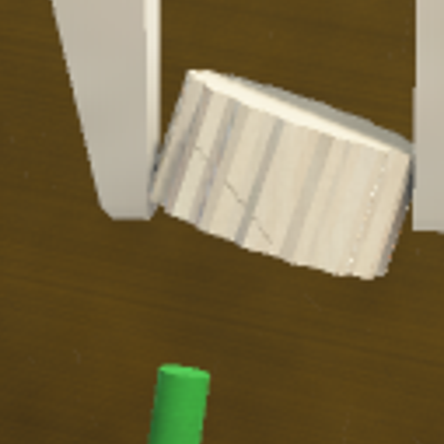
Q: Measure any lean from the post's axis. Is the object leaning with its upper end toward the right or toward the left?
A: Its upper end is leaning toward the right.
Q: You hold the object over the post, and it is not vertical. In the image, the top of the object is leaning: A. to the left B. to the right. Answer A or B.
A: B
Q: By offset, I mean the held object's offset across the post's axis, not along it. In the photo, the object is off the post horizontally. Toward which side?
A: The right side
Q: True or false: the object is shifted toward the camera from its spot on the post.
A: False
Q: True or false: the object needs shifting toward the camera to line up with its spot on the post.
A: True
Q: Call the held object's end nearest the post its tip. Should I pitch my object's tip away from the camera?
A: No.
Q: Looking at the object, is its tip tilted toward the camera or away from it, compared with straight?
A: away
